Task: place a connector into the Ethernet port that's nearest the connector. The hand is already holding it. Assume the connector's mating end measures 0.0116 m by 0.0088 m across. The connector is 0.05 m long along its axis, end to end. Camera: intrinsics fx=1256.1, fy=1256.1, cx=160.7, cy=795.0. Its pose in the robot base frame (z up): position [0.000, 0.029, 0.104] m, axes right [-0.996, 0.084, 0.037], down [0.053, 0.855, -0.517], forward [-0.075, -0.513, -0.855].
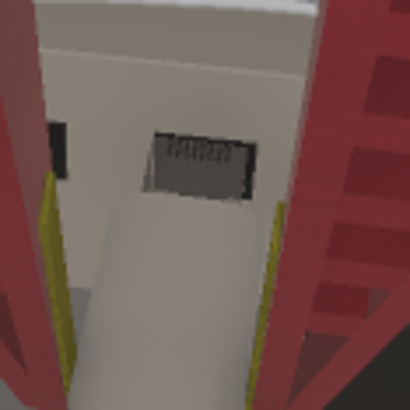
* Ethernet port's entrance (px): (204, 166)
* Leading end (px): (198, 166)
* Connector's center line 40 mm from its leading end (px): (160, 387)
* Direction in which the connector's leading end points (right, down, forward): [0.12, -0.85, 0.52]
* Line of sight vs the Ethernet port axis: 32.3°
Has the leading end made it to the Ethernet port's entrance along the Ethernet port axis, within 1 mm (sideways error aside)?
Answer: Yes
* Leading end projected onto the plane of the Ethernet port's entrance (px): (198, 165)
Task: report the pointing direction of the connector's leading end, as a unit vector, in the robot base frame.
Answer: [-0.20, -0.98, 0.00]
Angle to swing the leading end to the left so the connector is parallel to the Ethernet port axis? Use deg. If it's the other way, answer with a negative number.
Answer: 0.0
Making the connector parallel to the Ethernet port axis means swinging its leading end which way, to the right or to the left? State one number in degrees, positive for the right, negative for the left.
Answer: 0.0
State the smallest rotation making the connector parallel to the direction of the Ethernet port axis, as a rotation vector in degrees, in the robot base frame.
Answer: [0, 0, 0]
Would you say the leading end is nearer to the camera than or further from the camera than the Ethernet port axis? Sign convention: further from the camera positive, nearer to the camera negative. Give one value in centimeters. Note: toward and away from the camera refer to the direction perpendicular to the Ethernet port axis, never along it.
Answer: 0.00
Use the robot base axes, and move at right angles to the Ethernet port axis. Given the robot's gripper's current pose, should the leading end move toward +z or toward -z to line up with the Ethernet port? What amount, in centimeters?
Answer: -z, 0.01 cm
